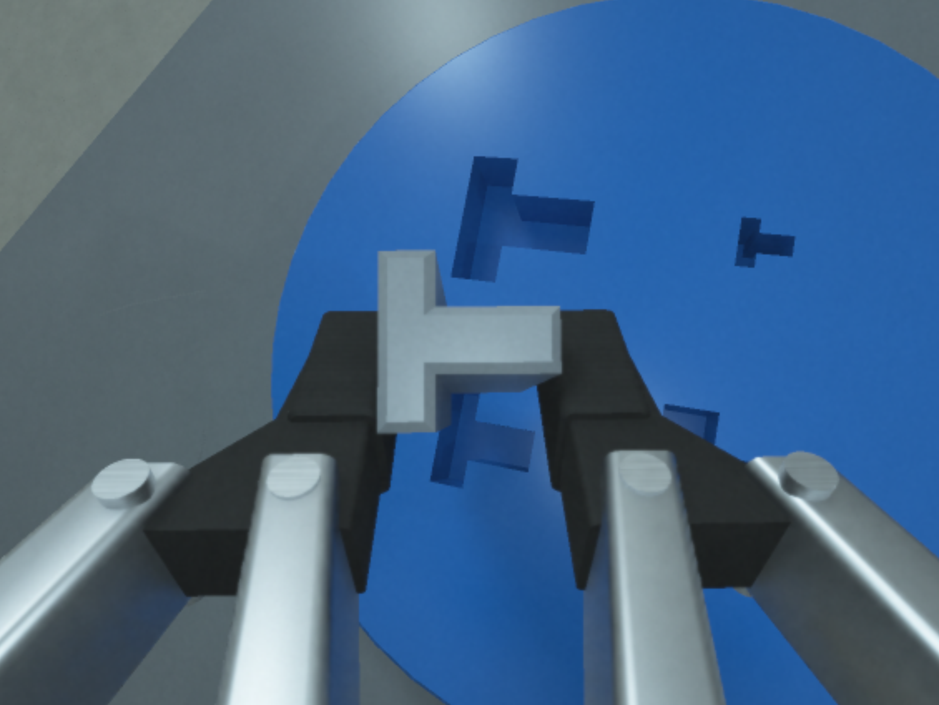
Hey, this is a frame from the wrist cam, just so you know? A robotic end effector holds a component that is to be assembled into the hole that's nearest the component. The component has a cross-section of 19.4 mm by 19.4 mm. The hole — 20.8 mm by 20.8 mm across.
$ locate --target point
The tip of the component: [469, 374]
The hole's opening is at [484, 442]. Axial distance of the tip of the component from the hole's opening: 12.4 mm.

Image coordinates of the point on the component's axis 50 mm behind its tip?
[469, 340]
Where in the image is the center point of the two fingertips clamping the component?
[469, 351]
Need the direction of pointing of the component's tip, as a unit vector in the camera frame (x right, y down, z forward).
[-0.02, 0.08, 1.00]
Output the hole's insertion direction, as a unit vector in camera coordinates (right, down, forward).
[0.22, 0.13, 0.97]
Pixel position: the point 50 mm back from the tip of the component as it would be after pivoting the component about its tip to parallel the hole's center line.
[359, 315]
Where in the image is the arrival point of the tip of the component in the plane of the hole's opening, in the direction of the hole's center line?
[483, 382]
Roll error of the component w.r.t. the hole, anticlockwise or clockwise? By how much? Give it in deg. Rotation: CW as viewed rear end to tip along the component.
Anticlockwise, 11 deg
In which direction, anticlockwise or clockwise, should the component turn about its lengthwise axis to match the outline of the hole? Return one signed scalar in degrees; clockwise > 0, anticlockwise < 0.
+11
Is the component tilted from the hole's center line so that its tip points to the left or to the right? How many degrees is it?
Left, 14 deg
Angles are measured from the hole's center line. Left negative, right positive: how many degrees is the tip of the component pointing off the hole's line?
-14°
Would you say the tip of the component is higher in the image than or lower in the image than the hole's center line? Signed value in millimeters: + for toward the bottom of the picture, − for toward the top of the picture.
-13.1
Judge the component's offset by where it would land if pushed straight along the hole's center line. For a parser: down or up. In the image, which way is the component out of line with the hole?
up
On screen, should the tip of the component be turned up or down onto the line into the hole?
down
